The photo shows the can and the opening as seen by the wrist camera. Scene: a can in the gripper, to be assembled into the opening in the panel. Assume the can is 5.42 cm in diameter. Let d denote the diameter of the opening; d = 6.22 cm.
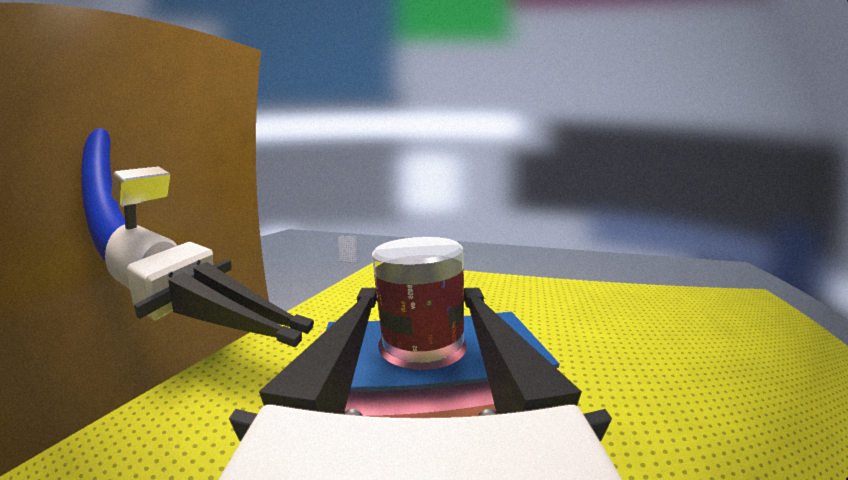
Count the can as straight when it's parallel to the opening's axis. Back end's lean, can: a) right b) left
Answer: b

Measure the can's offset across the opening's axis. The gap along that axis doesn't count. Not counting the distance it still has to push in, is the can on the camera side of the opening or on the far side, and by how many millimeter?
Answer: On the camera side, 8 mm.

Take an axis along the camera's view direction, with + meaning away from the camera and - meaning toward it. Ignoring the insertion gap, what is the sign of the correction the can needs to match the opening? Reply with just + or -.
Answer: +

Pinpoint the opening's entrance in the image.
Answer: (422, 343)

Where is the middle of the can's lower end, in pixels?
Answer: (423, 340)

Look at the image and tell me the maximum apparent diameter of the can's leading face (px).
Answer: 75 px

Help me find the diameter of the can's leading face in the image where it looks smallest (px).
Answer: 40 px

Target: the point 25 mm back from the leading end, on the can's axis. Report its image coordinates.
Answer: (421, 307)

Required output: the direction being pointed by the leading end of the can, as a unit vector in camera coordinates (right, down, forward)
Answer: [0.06, 0.97, 0.23]

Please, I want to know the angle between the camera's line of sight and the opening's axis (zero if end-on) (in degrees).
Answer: 58 degrees

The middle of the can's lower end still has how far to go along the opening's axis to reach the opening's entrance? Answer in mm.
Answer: 8 mm

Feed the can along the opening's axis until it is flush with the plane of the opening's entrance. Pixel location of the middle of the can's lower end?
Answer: (423, 350)
